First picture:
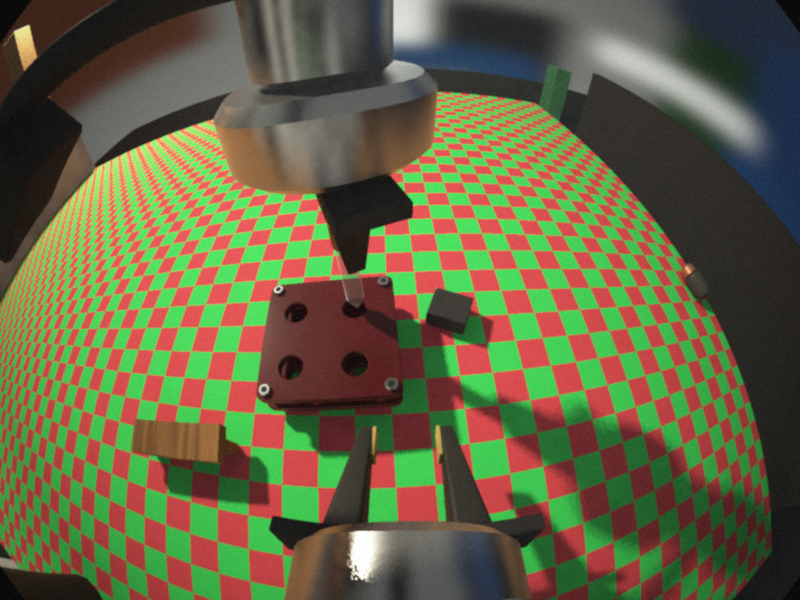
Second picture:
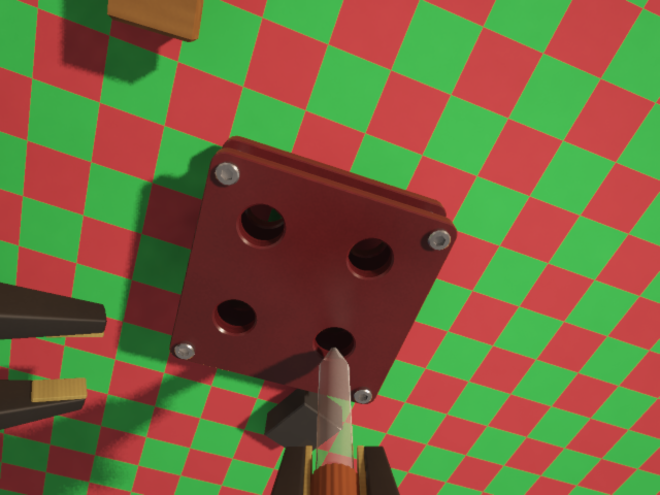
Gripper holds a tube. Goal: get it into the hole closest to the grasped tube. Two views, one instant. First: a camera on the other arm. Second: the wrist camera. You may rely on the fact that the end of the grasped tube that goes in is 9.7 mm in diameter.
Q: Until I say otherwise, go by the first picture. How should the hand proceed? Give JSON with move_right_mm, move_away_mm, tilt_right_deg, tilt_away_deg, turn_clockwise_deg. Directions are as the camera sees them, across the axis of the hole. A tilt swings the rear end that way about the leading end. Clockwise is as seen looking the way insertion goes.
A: {"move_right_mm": -1.7, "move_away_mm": -0.2, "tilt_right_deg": 0, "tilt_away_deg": 0, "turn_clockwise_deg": 0}
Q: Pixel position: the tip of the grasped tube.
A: [357, 305]
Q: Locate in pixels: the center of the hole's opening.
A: [354, 307]
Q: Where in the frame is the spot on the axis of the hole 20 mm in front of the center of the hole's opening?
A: [349, 285]
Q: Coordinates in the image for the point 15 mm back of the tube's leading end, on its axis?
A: [353, 289]
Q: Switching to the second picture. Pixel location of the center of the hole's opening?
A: [334, 344]
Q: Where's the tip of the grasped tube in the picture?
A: [333, 350]
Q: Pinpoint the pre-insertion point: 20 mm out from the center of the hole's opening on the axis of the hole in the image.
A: [334, 387]
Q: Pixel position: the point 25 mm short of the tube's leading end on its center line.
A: [334, 406]
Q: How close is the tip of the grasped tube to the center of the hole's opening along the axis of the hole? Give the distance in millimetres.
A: 1 mm
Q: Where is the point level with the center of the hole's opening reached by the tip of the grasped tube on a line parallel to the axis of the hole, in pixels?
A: [333, 348]
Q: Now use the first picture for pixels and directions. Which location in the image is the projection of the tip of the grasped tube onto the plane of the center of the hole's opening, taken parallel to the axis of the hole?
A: [357, 306]
